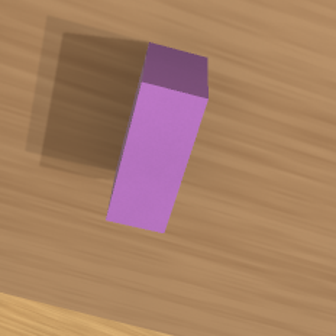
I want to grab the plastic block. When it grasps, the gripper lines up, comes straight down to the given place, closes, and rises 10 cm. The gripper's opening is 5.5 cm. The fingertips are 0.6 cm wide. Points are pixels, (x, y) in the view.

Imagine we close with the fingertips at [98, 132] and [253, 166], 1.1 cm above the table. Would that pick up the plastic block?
Yes
